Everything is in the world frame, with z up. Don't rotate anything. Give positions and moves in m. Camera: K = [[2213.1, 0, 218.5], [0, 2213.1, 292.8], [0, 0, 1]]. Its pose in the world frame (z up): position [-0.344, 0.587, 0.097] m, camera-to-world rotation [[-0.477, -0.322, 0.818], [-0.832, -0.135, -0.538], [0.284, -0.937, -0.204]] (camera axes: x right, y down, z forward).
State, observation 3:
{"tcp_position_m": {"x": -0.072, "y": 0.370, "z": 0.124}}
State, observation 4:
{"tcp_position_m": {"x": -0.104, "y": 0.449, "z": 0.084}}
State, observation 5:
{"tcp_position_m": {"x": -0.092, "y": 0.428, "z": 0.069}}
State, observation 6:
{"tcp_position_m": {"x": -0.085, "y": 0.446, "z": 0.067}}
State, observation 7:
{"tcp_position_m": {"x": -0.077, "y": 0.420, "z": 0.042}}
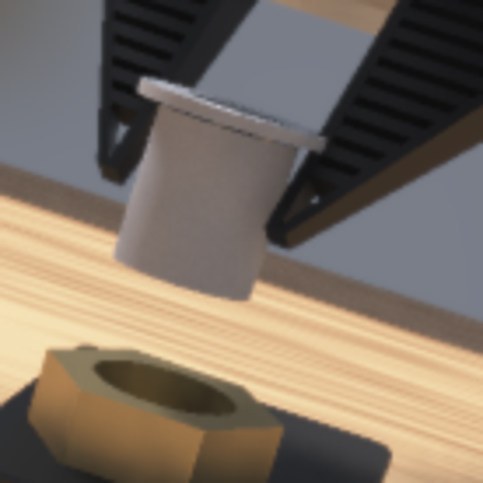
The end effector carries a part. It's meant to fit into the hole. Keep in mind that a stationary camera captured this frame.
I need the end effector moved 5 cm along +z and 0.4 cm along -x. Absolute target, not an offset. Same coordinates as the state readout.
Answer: {"x": -0.081, "y": 0.420, "z": 0.092}
